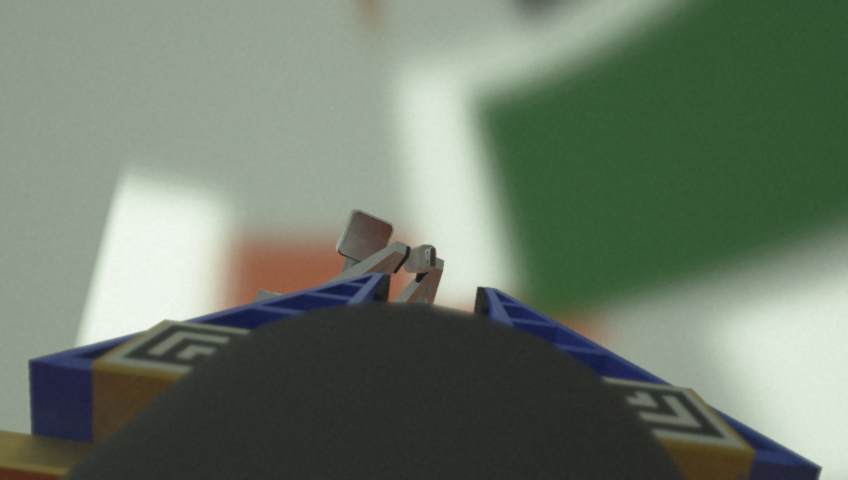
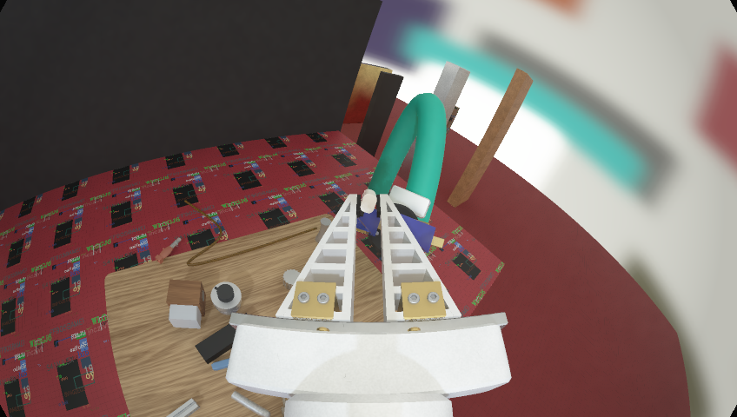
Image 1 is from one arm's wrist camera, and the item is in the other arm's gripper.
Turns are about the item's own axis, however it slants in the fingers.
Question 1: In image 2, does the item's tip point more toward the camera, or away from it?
Away

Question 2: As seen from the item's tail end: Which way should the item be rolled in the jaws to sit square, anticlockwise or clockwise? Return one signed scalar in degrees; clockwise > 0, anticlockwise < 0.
-19
